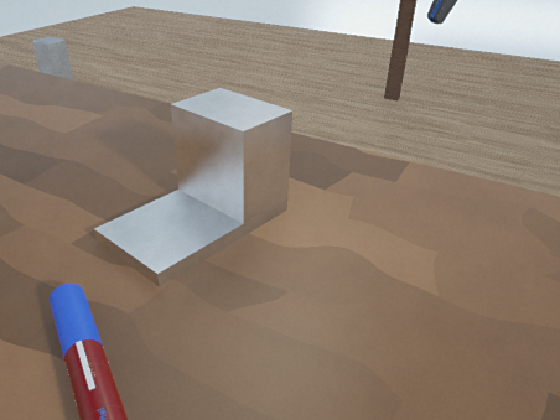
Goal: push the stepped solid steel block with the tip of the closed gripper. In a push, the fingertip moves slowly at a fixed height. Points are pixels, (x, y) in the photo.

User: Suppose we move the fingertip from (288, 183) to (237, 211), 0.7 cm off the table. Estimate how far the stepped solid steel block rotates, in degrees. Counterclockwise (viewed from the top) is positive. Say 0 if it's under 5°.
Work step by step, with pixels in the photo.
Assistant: In the photo, it goes mostly left.
The center of mass is at (221, 171). Projected to the push's height, it's at (222, 201).
The push's line passes below the center of mass.
Pushing left, below the center of mass, turns it clockwise.
Answer: -26
